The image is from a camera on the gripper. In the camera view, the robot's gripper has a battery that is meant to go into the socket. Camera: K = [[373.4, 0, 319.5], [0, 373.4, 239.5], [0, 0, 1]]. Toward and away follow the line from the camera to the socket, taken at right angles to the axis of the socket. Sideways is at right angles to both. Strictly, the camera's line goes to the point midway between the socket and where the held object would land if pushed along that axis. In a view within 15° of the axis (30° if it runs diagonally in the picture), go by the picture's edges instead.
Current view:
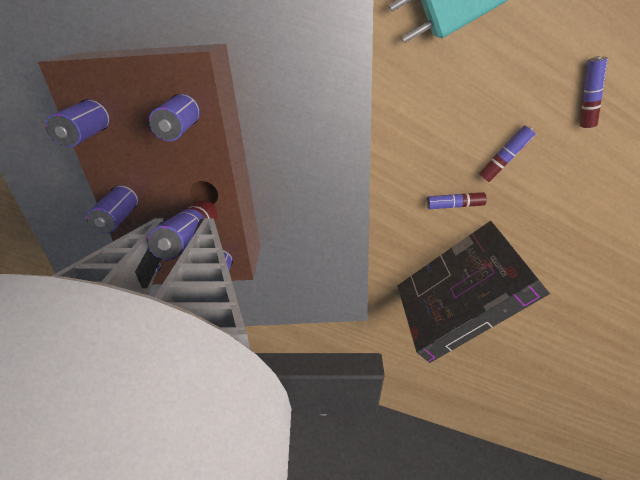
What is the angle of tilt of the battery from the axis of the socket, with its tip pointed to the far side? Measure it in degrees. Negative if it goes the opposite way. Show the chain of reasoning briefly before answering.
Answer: Tip at [204, 213]
30 mm back along its center line: [180, 231]
If it were straight, that would be at [182, 255]
The difference has a component of 18.3 px to the near side
At about 2.42 px/mm, that's 18.3 / 2.42 = 7.6 mm
Its tail end leans asin(7.6 / 30) = 15° that way, so its tip points to the far side
Answer: 15
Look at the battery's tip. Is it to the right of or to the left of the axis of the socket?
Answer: right
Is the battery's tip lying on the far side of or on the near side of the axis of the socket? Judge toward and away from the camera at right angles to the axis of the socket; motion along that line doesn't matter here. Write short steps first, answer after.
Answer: Tip at [204, 213], socket at [204, 193]
Gap along the axis ≈ 3.7 mm
Pushed straight in, it lands at [207, 208]
Its miss has a component of 11.8 px to the far side
Scale that way ≈ 2.11 px/mm
Offset = 11.8 / 2.11 = 5.6 mm
Answer: far side
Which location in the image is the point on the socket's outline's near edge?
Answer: [210, 183]
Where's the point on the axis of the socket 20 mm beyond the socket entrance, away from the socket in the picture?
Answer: [190, 218]
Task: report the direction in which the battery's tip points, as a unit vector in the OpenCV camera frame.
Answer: [-0.03, -0.27, 0.96]
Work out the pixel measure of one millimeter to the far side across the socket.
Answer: 2.2
